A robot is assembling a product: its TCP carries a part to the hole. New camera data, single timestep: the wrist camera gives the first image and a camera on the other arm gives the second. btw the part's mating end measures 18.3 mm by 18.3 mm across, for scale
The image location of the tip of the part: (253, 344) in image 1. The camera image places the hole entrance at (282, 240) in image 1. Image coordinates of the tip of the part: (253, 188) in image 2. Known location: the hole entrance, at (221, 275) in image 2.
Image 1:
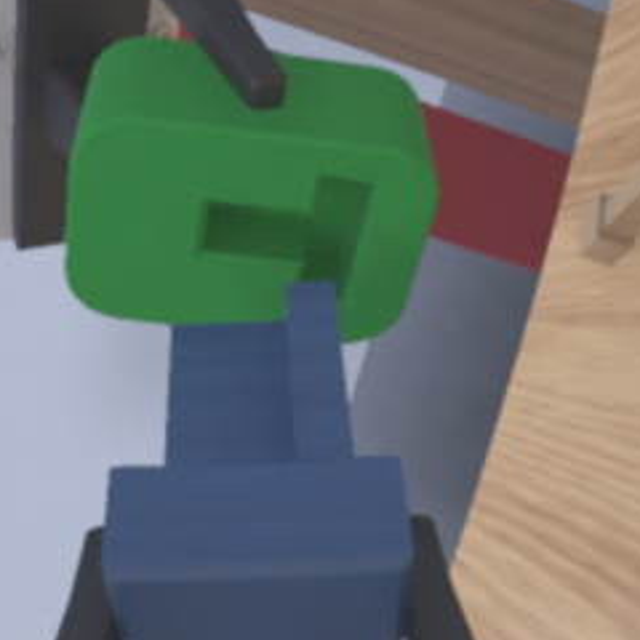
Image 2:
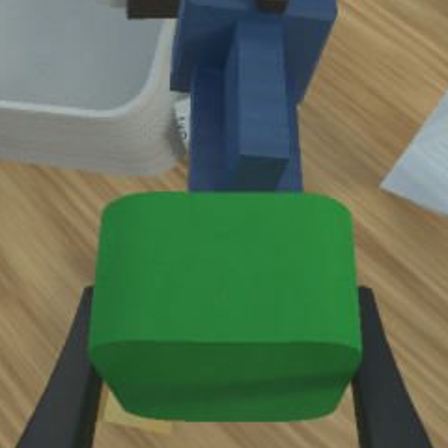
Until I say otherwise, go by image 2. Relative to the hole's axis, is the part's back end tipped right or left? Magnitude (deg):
Left, 1°
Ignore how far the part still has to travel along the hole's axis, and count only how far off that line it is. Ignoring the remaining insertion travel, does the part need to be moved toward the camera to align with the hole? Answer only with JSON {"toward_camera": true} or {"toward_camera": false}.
{"toward_camera": false}
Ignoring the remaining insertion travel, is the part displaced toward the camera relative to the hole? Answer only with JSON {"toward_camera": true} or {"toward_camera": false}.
{"toward_camera": true}
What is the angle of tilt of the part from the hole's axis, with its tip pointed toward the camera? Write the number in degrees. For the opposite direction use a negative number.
1
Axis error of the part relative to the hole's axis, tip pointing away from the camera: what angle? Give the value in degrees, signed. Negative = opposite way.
-1
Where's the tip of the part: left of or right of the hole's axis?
Right
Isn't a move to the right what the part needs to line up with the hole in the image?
No
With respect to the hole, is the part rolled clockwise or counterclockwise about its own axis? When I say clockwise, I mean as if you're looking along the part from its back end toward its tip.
Counterclockwise
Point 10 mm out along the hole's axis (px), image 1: (284, 296)
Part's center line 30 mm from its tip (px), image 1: (260, 564)
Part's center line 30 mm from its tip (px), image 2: (248, 44)
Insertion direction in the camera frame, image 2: [0.00, 0.77, -0.64]
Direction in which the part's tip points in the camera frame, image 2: [0.02, 0.75, -0.66]
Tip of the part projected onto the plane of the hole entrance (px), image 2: (253, 268)
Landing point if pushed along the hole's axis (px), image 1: (254, 266)
